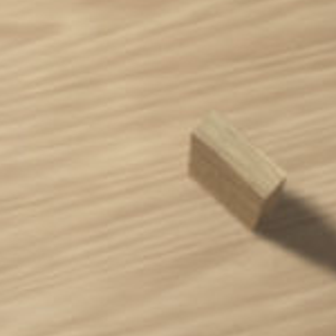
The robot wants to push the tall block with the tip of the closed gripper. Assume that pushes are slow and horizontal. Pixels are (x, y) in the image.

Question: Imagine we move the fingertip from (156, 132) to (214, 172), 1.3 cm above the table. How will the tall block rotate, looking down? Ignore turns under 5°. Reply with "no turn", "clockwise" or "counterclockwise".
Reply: no turn
